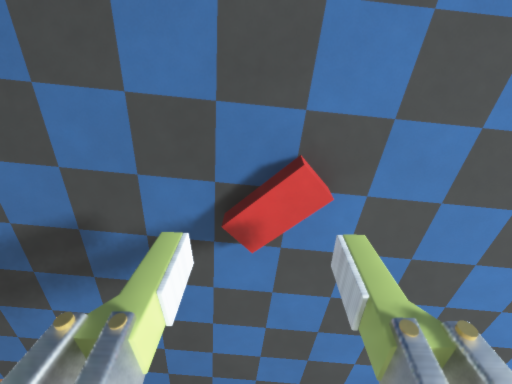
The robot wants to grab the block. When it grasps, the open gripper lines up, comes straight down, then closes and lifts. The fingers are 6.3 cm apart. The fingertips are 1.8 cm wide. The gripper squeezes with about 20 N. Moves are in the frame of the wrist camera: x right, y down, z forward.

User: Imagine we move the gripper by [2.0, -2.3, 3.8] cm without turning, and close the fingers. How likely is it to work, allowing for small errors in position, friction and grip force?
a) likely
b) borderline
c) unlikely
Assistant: c

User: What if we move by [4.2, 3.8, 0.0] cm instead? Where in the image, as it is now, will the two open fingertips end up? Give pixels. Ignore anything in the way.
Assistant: [285, 333] and [429, 337]
